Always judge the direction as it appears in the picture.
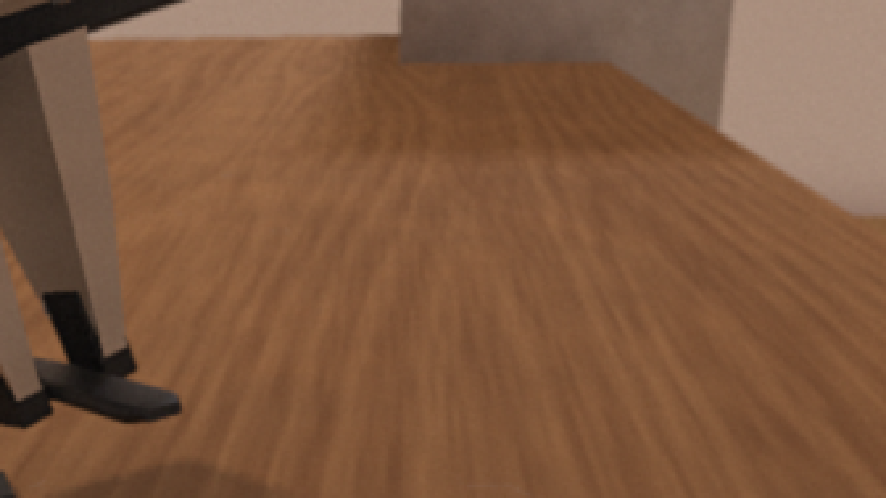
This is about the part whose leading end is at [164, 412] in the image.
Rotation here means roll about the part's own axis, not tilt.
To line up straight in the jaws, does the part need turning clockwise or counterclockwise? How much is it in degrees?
12 deg counterclockwise
